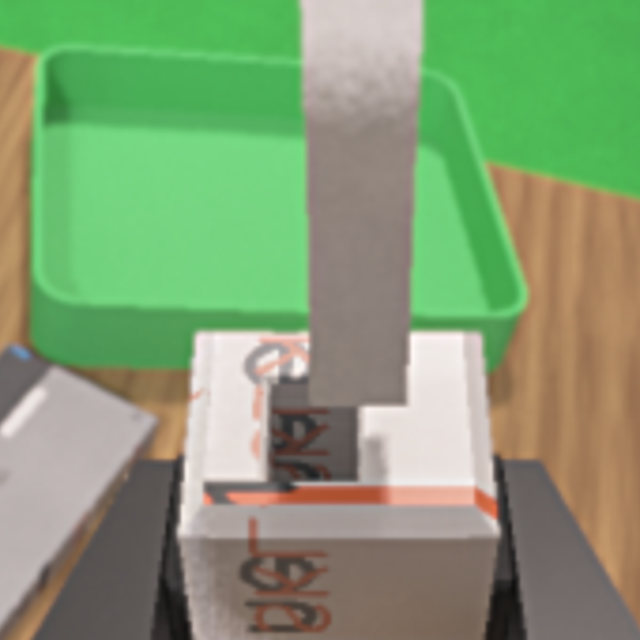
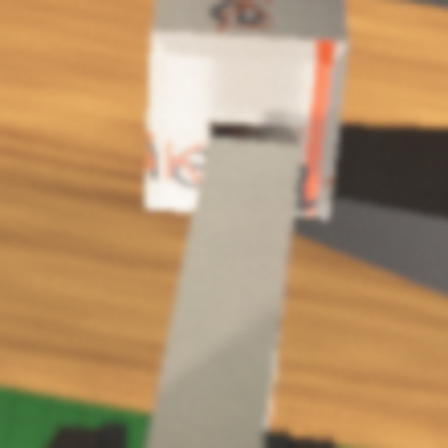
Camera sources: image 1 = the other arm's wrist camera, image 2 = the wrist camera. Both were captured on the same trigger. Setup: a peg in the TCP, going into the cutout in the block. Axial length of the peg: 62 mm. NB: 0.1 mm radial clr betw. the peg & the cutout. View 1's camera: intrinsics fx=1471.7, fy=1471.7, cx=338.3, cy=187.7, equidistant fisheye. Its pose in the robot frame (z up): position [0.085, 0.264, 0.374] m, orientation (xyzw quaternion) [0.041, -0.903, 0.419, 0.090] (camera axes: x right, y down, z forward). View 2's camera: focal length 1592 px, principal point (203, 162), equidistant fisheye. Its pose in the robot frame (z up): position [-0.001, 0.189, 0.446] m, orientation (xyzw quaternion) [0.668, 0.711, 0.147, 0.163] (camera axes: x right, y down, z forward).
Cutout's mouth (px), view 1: (313, 427)
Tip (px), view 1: (357, 364)
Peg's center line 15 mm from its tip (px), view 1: (358, 193)
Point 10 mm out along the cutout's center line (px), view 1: (311, 336)
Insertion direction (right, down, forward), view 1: [0.00, 0.75, 0.66]
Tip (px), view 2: (252, 166)
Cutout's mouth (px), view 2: (253, 152)
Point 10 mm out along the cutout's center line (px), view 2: (253, 210)
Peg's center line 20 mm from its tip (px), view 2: (232, 295)
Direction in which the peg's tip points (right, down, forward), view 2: [0.12, -0.59, 0.80]
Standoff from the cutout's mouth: 7 mm
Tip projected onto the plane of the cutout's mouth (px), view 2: (253, 127)
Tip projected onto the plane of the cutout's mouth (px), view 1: (356, 425)

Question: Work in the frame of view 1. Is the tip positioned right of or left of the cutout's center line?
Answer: Right

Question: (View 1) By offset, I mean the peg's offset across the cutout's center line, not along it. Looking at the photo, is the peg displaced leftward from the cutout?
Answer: No

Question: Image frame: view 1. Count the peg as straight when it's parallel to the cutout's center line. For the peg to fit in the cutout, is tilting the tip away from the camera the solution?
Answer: Yes

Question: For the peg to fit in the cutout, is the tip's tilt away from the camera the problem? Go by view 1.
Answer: No

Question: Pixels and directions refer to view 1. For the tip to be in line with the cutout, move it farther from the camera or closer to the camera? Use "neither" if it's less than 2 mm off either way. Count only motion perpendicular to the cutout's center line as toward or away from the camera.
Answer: neither

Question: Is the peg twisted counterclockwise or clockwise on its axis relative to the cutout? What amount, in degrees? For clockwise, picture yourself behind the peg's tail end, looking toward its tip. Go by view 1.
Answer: 0.8° counterclockwise

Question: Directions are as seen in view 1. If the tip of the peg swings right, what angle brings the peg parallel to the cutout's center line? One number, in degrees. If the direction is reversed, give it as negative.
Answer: -0.1

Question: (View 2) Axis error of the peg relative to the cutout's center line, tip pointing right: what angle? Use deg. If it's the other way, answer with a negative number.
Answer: 5.1

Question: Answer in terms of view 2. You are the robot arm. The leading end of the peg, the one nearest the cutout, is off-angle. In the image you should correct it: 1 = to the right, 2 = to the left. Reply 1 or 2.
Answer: 2
